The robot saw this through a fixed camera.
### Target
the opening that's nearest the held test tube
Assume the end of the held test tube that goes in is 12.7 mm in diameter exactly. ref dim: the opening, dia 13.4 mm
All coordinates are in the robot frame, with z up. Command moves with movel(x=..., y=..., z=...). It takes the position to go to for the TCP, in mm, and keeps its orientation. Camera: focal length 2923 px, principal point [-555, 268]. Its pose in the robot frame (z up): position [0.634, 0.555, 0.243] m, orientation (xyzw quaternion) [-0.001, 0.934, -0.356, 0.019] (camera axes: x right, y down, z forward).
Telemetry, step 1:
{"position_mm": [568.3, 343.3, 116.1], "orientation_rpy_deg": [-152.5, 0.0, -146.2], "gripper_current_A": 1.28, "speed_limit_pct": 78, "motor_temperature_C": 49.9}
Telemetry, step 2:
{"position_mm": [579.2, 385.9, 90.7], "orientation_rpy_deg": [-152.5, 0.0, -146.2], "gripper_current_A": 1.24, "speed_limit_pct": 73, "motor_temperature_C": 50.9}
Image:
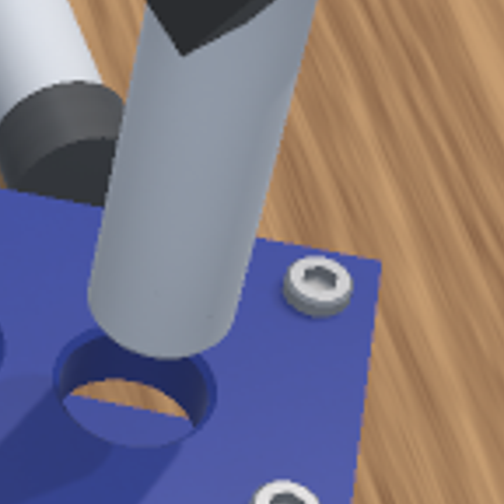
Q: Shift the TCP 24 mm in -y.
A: movel(x=579.2, y=361.9, z=90.7)
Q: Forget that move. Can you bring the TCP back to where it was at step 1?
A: movel(x=568.3, y=343.3, z=116.1)
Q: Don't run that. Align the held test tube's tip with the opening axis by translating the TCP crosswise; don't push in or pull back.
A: movel(x=579.7, y=385.4, z=90.7)
